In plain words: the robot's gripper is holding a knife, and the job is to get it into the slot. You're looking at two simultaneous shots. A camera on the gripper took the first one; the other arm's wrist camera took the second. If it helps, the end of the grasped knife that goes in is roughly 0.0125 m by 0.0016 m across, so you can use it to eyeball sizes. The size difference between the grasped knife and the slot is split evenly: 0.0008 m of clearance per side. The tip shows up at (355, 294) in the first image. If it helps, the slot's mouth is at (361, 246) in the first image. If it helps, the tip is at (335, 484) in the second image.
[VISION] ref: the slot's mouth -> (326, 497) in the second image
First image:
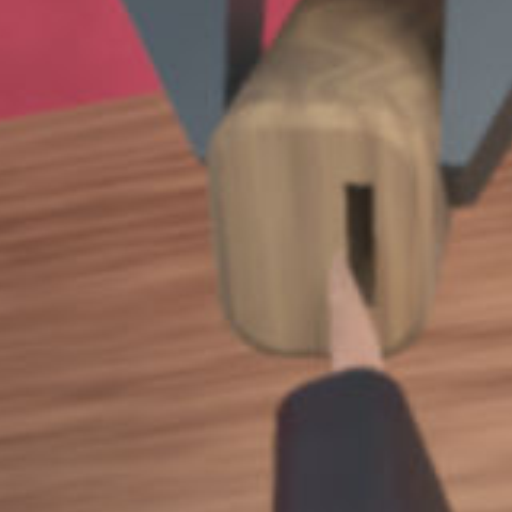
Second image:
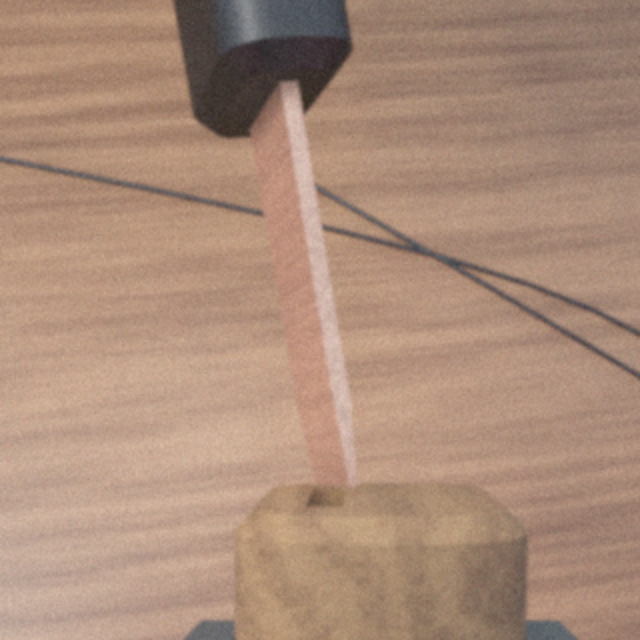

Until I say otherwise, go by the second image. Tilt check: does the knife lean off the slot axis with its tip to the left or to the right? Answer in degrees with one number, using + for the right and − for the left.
9
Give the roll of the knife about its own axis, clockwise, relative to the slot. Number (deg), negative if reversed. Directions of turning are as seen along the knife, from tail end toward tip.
-19
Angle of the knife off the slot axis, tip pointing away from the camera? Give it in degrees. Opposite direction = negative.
-1
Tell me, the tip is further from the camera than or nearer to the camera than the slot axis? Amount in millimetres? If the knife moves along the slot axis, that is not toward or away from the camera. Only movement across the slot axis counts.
Further, 5.3 mm
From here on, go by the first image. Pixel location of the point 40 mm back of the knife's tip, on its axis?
(367, 482)
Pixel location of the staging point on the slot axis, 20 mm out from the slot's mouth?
(334, 325)
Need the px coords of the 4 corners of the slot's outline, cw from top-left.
(344, 182), (373, 183), (376, 307), (348, 306)
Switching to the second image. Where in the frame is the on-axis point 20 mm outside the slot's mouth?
(326, 278)
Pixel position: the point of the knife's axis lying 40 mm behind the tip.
(265, 70)
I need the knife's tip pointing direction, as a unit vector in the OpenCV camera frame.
[0.16, 0.98, 0.09]
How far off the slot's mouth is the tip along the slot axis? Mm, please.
0.6 mm
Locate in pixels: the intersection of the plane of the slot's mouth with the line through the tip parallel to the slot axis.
(335, 490)
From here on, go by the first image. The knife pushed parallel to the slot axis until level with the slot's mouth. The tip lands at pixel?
(356, 291)
